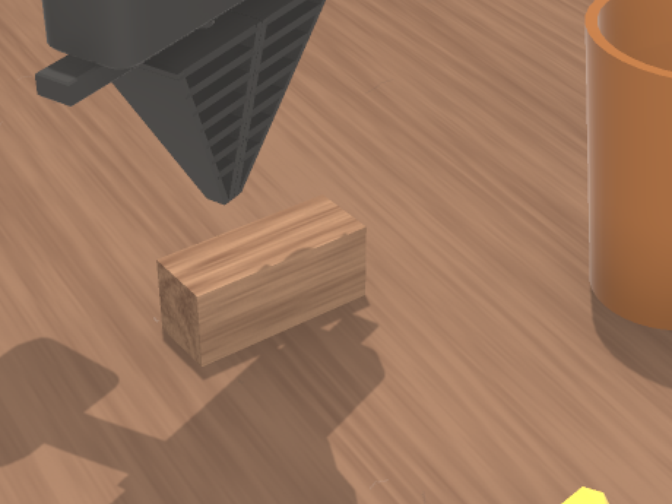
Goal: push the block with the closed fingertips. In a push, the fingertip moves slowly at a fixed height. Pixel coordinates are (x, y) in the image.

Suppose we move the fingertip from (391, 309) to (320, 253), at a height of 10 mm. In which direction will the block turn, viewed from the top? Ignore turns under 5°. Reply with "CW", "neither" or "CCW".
CCW
